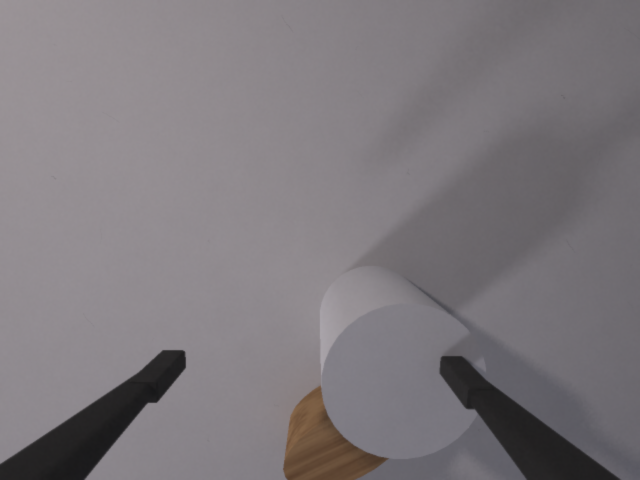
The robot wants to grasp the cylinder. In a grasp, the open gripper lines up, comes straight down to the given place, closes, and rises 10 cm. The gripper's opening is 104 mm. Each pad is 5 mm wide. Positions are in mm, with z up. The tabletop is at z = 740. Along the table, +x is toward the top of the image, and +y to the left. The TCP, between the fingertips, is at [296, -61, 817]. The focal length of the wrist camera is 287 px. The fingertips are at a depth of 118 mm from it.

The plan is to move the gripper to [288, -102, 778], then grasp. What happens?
It's held firmly, and lifts cleanly.
